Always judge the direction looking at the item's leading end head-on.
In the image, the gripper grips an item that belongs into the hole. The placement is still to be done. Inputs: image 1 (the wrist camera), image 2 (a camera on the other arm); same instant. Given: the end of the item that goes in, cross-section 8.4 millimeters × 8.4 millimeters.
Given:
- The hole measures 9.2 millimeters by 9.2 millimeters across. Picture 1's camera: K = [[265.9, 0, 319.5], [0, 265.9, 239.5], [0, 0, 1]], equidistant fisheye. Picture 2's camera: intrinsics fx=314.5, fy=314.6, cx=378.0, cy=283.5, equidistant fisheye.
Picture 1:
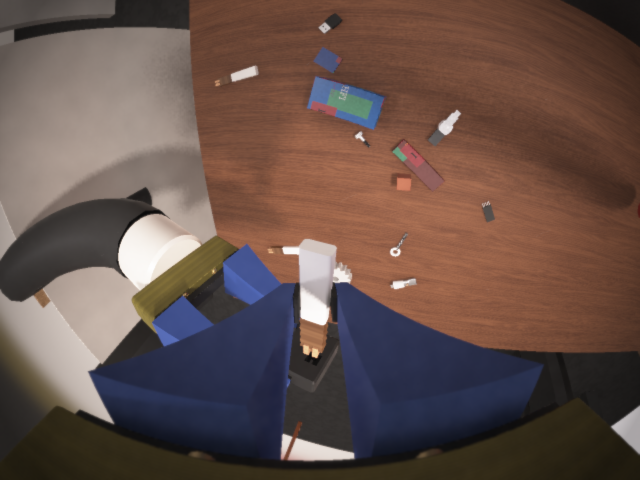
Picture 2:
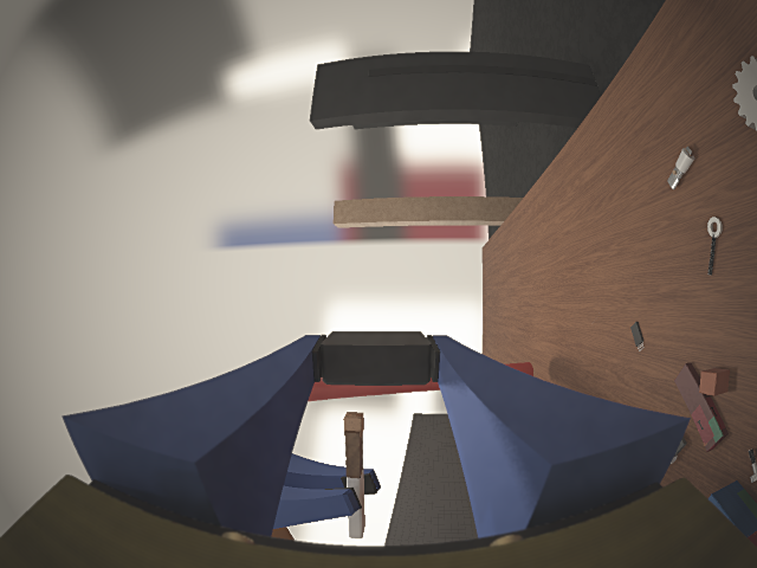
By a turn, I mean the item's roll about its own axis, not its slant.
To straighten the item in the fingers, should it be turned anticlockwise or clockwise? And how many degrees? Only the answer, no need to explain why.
22 degrees clockwise
